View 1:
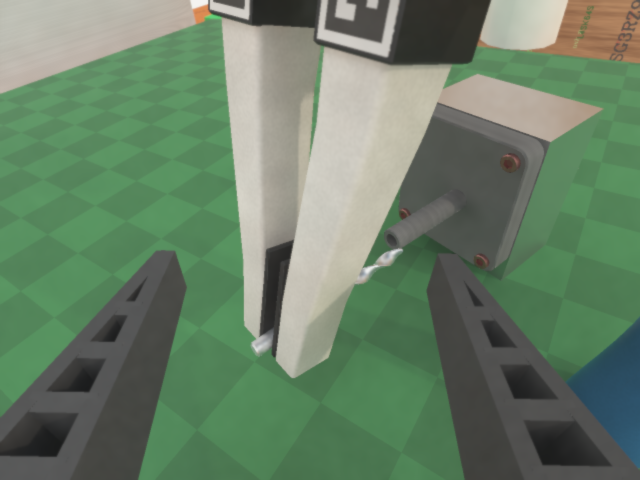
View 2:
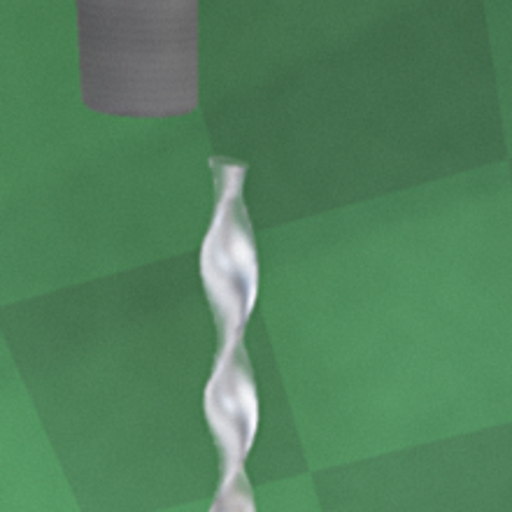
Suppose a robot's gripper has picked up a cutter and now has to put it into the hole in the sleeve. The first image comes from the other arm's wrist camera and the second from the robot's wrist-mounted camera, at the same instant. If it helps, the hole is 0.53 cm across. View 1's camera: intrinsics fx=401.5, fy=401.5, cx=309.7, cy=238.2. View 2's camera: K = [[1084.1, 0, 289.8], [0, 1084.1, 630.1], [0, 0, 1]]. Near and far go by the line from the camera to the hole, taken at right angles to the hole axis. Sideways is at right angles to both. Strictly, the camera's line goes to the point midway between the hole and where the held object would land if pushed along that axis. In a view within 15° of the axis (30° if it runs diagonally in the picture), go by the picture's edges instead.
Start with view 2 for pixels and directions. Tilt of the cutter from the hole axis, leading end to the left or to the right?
left

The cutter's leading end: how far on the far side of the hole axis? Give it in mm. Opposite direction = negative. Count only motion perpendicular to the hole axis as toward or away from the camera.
-1.7

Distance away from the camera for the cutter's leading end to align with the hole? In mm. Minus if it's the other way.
+1.7

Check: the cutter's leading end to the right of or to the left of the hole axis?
right
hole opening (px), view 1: (391, 240)
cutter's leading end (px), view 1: (399, 251)
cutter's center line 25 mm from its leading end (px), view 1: (346, 287)
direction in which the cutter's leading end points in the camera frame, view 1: [0.78, -0.45, 0.44]
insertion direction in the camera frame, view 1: [0.79, -0.44, 0.42]
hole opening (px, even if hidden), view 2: (140, 107)
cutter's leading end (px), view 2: (228, 161)
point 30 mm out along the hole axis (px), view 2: (150, 468)
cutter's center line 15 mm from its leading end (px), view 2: (230, 352)
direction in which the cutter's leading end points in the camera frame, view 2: [0.02, -0.83, -0.56]
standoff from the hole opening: 3.2 mm
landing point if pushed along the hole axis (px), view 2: (228, 115)
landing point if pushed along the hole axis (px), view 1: (405, 247)

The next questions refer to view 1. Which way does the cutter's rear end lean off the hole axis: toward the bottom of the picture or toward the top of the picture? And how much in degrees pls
1° down
